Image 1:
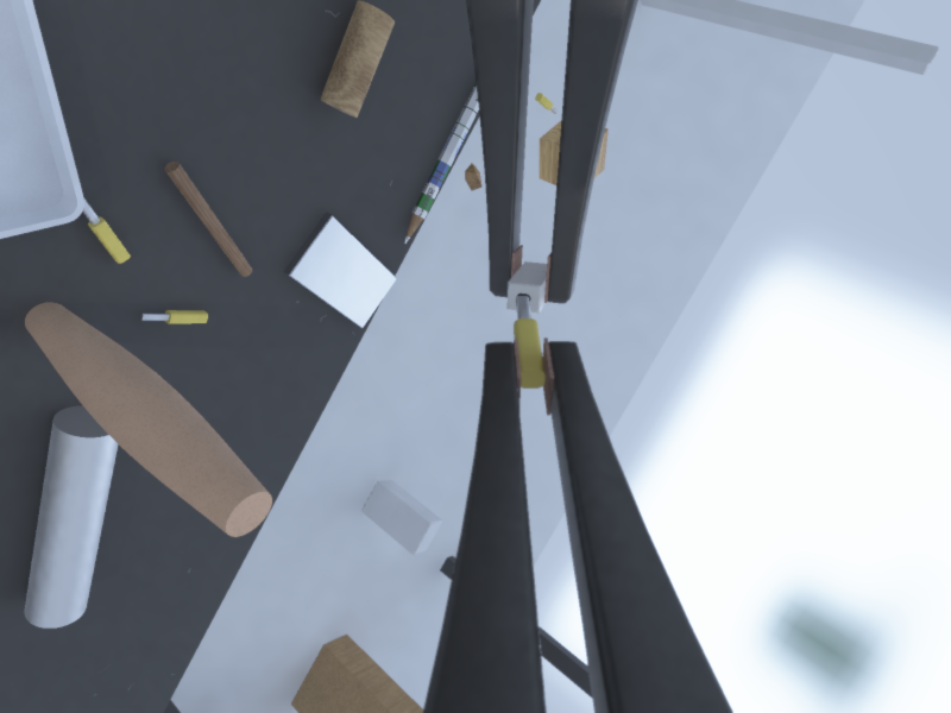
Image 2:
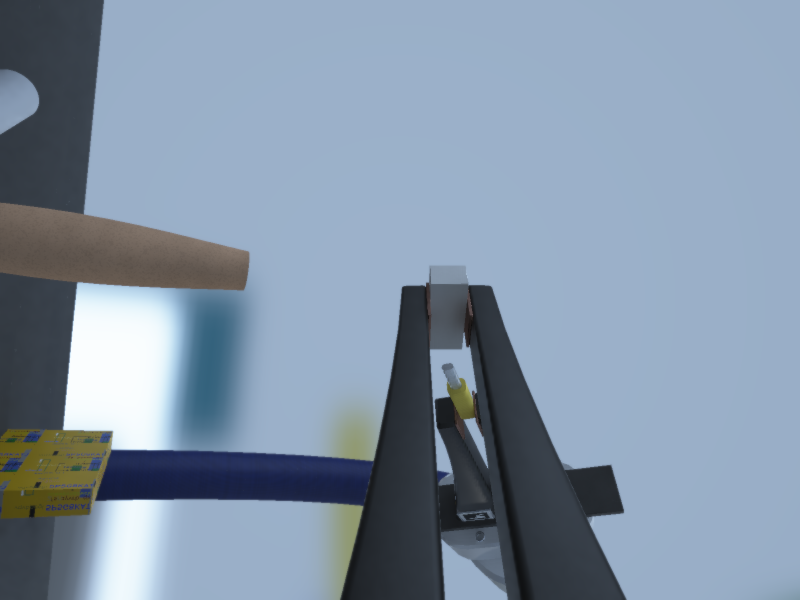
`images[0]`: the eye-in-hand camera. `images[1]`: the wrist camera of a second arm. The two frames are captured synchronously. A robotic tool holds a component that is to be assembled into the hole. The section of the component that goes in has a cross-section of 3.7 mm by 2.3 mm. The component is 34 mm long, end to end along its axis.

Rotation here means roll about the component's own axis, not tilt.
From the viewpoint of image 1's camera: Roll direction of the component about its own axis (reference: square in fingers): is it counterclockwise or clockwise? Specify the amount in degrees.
0 deg
